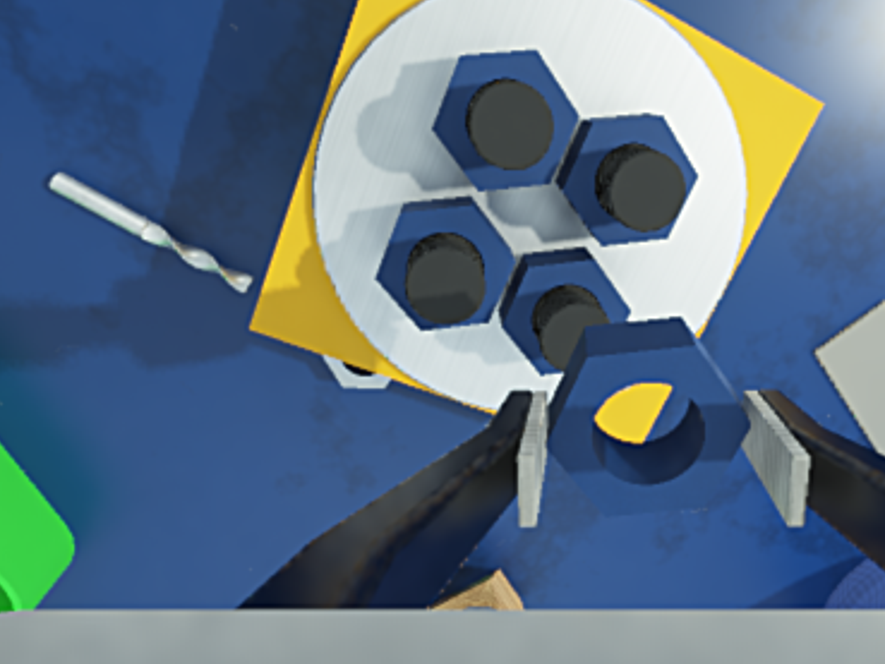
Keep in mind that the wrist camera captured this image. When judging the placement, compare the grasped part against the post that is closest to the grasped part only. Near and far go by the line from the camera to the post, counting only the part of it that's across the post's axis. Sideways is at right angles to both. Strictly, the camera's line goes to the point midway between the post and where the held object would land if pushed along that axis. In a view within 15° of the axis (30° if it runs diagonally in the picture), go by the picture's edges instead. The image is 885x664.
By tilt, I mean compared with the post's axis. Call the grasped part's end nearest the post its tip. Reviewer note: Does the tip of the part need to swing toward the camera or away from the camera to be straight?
The tip needs to swing 4° toward the camera.

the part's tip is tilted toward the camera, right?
no

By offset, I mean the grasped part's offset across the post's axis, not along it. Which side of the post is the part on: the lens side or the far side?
the lens side

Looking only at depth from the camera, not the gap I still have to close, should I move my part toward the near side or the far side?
Toward the far side.

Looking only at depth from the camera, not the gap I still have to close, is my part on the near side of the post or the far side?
It's on the near side.

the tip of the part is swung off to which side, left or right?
right

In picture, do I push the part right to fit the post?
No
